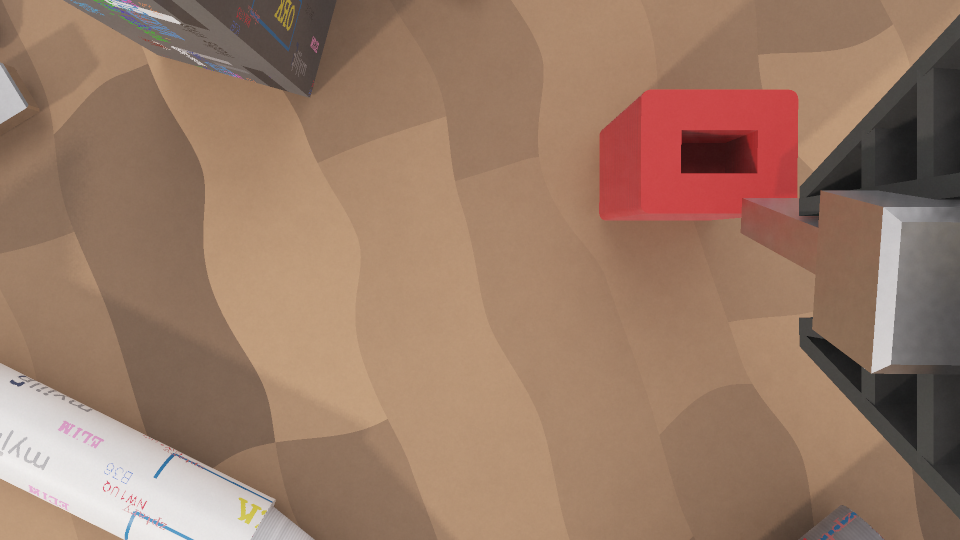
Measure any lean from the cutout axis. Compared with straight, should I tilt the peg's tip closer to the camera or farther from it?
Closer to the camera.

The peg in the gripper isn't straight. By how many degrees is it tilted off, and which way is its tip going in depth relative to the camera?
5°, tip away from the camera

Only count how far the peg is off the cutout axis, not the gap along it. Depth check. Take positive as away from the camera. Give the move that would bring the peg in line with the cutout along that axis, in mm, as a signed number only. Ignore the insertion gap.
-4.2

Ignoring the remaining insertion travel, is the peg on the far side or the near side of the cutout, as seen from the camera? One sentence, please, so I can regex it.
It is on the far side.

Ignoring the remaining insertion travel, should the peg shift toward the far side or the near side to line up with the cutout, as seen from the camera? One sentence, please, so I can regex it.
It should shift toward the near side.

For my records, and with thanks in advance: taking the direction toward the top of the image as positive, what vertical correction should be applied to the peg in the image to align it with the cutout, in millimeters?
+9.8 mm

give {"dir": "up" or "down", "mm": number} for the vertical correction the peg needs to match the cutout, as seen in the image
{"dir": "up", "mm": 9.8}

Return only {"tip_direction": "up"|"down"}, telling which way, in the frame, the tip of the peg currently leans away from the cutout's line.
{"tip_direction": "up"}
